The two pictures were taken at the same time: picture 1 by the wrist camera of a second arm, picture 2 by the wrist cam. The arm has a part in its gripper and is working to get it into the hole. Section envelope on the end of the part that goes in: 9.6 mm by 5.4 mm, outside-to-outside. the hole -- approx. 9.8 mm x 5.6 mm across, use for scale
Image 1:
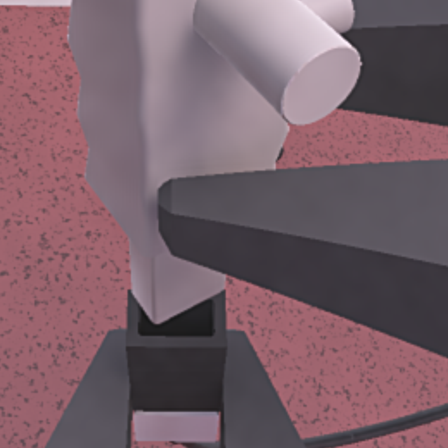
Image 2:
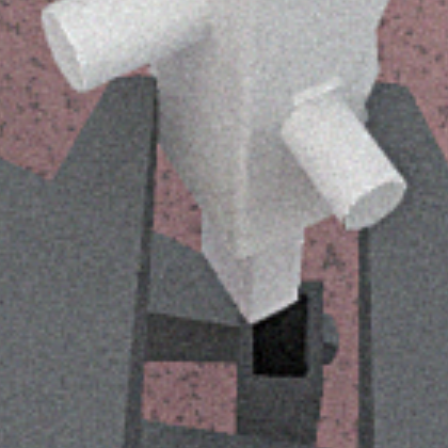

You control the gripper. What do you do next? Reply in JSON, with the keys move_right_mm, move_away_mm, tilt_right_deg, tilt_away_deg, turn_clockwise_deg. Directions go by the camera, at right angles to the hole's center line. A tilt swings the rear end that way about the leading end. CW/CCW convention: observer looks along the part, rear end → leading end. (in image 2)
{"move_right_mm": 3.5, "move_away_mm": 0.3, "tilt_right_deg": -1, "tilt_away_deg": 1, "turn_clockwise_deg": 32}

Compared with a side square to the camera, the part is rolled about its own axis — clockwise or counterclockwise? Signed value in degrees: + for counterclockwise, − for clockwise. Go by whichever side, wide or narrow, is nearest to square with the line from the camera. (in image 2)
33

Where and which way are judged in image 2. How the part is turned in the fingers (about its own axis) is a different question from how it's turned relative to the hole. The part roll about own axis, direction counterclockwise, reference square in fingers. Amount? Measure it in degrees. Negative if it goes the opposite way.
32
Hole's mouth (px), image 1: (176, 317)
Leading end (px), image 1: (178, 291)
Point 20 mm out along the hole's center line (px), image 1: (176, 223)
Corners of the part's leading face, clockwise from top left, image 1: (132, 292), (199, 258), (223, 290), (155, 325)
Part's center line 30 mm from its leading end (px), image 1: (182, 100)
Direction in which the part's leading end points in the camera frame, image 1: [0.06, 0.44, 0.90]
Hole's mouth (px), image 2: (281, 333)
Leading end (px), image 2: (248, 275)
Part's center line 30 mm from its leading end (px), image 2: (258, 85)
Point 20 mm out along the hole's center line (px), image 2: (288, 228)
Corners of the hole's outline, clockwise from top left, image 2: (254, 290), (309, 292), (308, 378), (251, 376)
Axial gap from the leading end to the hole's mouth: 11.8 mm
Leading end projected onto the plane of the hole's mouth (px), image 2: (246, 334)
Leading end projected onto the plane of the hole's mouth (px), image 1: (178, 341)
